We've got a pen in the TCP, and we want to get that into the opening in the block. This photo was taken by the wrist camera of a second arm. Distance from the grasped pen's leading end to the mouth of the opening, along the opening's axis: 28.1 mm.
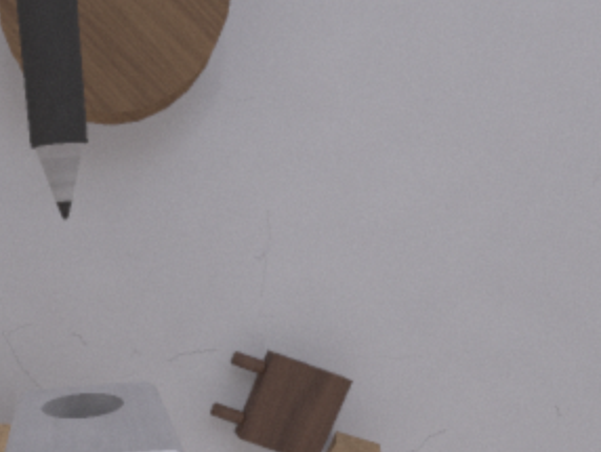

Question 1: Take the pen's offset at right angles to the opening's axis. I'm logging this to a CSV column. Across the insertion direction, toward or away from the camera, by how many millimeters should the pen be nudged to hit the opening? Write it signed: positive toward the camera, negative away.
7.7
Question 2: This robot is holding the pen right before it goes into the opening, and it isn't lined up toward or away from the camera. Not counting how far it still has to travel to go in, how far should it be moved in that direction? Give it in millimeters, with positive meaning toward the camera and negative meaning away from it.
+7.7 mm
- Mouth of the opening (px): (82, 405)
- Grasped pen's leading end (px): (65, 219)
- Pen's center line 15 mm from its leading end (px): (56, 116)
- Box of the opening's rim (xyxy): [41, 393, 123, 418]
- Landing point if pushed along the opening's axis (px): (80, 391)
